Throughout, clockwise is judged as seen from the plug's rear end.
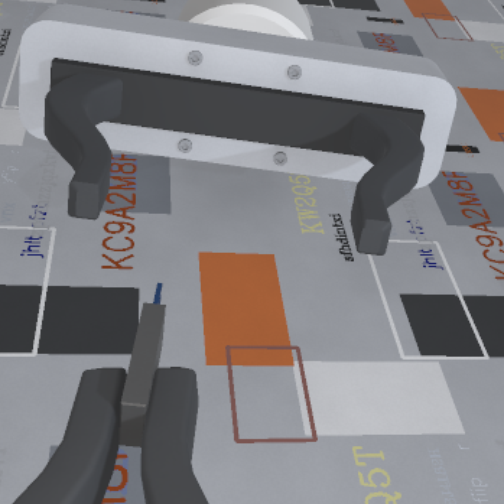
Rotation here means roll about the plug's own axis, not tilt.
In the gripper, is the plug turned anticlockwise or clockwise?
clockwise
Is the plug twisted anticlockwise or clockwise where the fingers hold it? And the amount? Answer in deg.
9.5 degrees clockwise
